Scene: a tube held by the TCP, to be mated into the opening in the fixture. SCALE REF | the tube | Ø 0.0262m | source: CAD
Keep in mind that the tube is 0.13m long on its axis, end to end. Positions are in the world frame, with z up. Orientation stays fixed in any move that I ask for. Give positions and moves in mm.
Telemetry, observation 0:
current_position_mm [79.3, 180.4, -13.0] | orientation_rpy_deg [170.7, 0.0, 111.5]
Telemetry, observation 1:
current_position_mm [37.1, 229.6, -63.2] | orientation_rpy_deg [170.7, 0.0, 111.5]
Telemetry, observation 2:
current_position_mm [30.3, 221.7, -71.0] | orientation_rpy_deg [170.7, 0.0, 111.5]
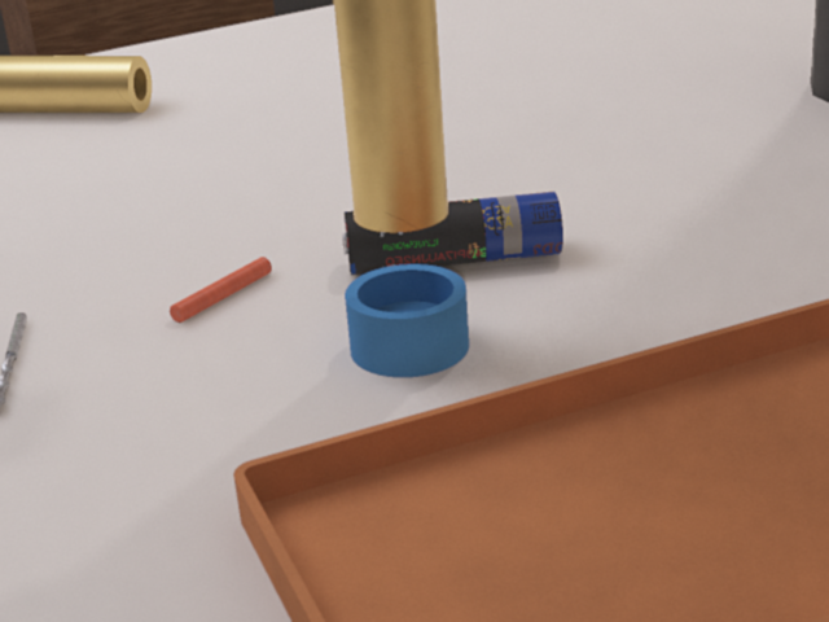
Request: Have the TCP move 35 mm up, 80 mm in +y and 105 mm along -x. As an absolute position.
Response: [-74.7, 301.7, -36.0]
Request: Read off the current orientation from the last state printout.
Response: [170.7, 0.0, 111.5]
